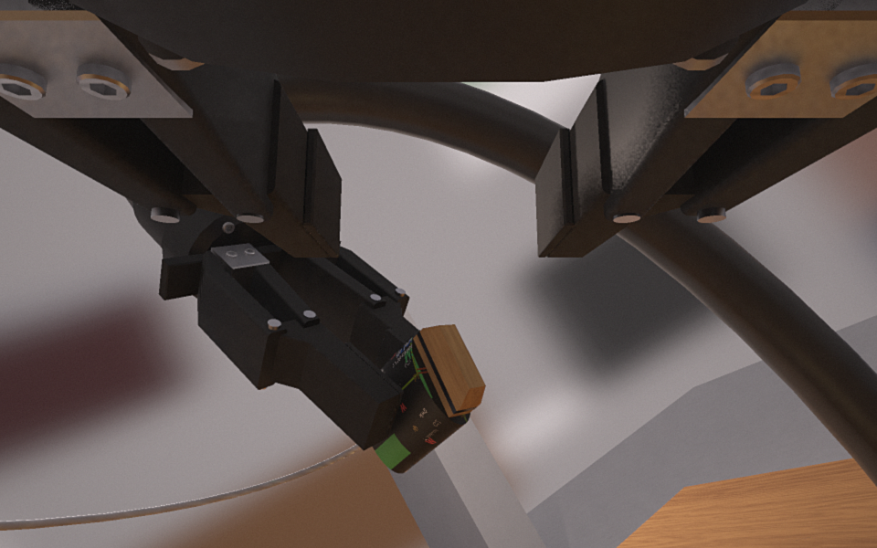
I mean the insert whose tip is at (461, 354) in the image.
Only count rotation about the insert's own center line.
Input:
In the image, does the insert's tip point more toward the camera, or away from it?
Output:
toward
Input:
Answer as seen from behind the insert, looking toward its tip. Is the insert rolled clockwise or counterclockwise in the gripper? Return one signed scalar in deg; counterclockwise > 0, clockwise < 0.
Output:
12
